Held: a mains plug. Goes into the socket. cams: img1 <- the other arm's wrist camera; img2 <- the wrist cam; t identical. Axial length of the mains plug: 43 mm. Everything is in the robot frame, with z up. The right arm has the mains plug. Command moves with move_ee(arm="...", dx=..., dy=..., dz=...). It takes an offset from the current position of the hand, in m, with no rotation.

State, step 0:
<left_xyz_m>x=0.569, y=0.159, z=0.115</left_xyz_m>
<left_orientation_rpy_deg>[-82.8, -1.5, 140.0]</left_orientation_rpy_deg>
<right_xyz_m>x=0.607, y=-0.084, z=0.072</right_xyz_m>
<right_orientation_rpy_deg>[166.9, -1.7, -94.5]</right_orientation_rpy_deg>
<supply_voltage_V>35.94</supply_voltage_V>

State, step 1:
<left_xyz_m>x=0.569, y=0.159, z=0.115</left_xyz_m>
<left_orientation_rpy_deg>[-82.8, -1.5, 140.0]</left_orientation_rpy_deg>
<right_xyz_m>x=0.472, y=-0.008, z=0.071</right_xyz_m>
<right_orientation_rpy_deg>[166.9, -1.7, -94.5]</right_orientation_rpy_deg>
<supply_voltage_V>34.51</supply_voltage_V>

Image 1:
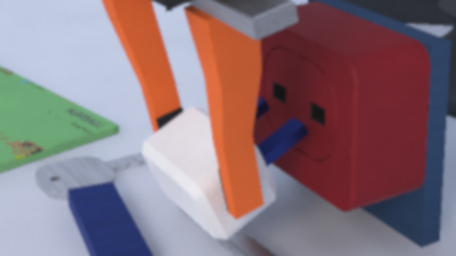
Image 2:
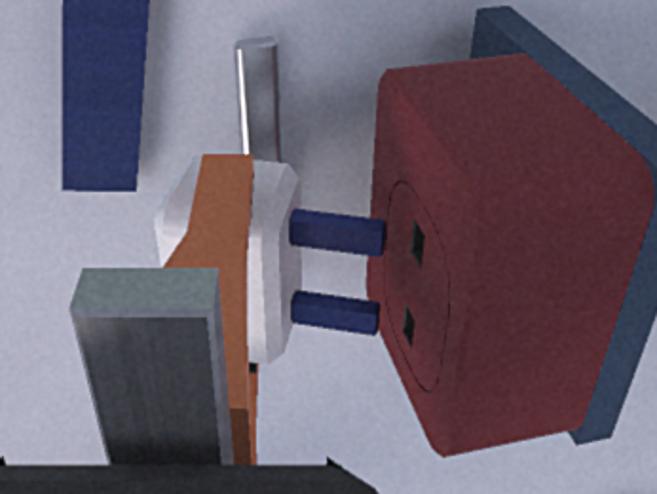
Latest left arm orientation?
[-82.8, -1.5, 140.0]
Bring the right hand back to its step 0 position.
move_ee(arm="right", dx=0.135, dy=-0.076, dz=0.001)
